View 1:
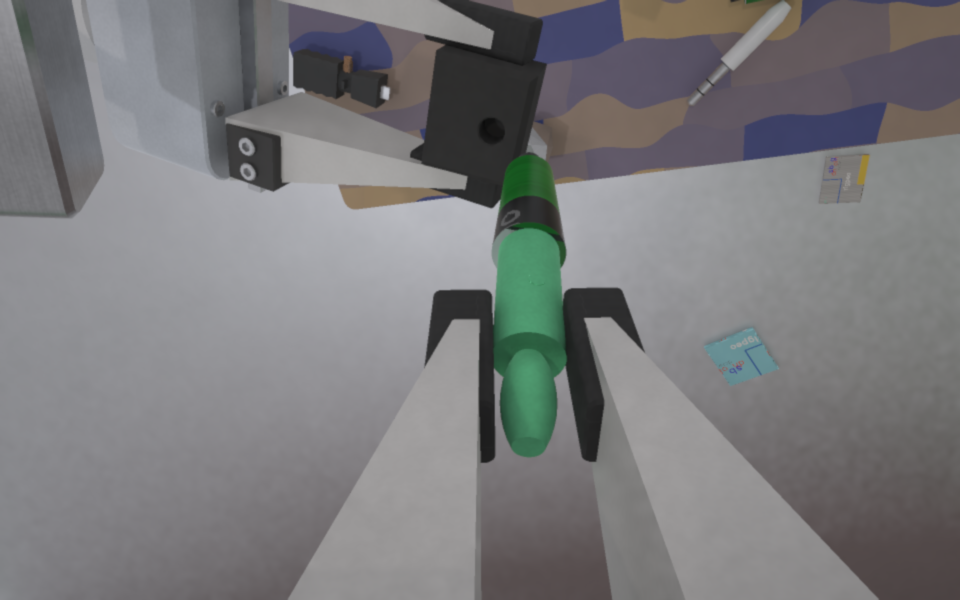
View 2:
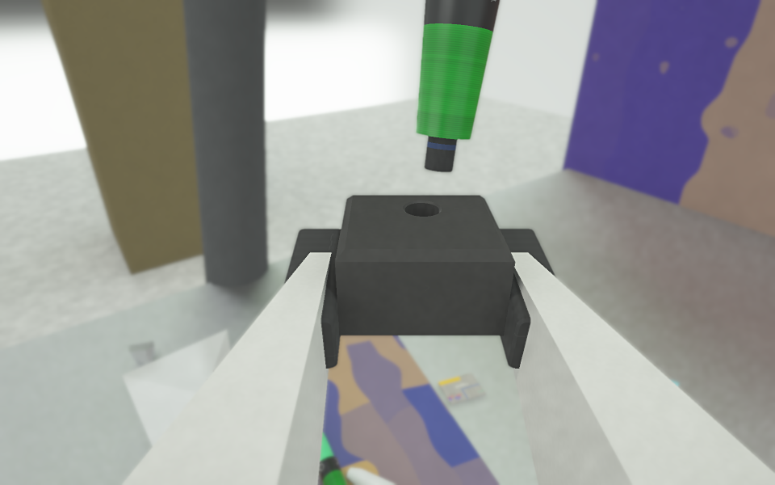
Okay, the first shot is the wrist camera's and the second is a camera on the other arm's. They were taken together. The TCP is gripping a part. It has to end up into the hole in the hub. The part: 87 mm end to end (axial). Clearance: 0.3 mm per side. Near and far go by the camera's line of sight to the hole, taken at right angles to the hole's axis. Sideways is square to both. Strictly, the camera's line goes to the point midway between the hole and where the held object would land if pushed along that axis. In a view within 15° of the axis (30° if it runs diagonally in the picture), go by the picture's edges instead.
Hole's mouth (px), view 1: [491, 131]
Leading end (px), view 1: [528, 163]
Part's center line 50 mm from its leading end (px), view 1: [528, 284]
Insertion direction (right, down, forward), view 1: [0.24, -0.52, 0.82]
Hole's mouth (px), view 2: [422, 208]
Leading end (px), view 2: [438, 170]
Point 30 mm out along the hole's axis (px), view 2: [429, 48]
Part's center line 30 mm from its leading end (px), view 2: [459, 21]
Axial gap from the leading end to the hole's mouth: 0.4 cm
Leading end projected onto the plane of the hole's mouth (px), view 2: [437, 186]
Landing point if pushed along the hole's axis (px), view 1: [531, 158]
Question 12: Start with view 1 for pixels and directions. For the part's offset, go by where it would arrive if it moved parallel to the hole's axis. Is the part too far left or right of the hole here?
right
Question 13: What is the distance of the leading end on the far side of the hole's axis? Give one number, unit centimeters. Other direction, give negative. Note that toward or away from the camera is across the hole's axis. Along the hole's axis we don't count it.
0.0
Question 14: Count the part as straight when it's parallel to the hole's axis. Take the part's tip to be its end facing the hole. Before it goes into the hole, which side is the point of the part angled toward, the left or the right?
It's angled toward the left.
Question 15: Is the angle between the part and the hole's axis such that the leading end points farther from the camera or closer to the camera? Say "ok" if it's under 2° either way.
Closer
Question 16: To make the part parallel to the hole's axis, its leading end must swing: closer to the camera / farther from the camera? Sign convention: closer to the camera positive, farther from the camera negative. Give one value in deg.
-2
